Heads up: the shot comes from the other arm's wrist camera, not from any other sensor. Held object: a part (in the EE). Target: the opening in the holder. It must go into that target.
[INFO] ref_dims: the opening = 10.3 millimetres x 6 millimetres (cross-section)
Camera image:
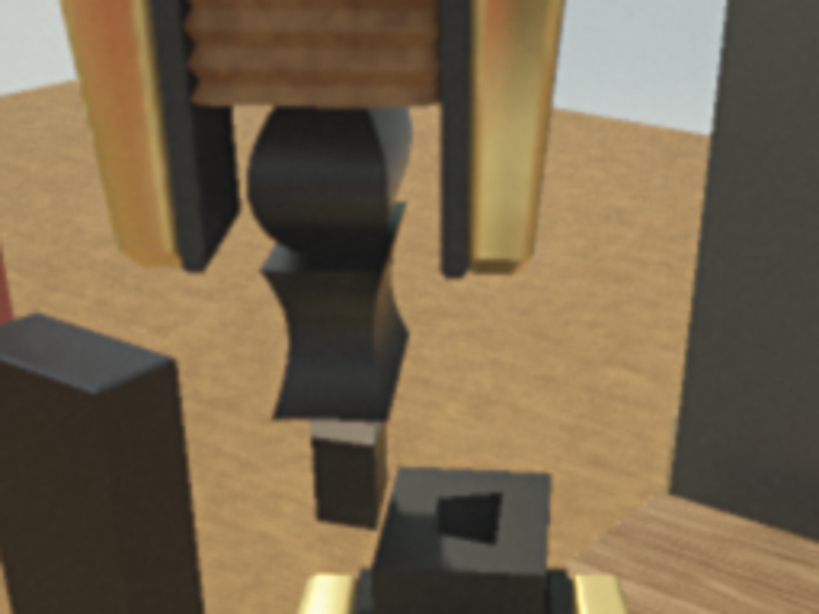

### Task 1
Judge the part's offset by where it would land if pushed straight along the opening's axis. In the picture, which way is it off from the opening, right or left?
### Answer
left
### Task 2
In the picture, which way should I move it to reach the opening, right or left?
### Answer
right
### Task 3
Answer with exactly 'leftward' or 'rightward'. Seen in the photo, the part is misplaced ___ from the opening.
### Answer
leftward
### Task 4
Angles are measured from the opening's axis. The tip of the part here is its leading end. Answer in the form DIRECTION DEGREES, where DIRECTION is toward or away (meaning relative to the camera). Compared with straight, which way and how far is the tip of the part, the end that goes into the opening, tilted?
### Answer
toward 2.4
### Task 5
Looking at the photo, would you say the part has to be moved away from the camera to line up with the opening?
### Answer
No
